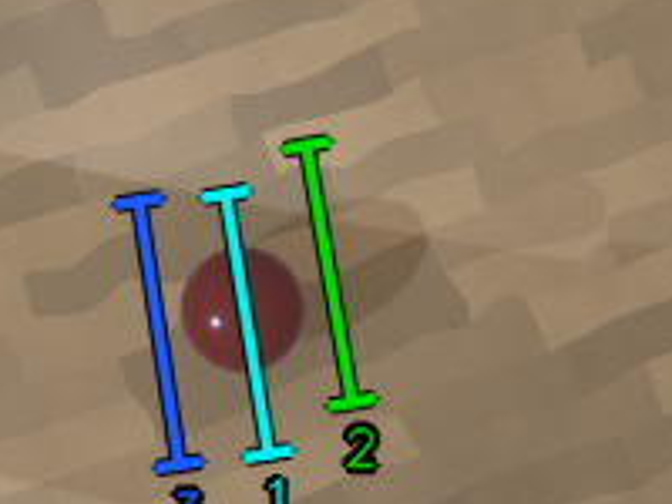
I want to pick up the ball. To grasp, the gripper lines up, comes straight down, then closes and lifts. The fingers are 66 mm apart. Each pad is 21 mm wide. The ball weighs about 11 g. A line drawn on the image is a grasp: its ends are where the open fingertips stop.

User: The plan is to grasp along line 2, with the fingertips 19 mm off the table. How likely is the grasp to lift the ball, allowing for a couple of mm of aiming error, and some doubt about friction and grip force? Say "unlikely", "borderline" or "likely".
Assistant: unlikely
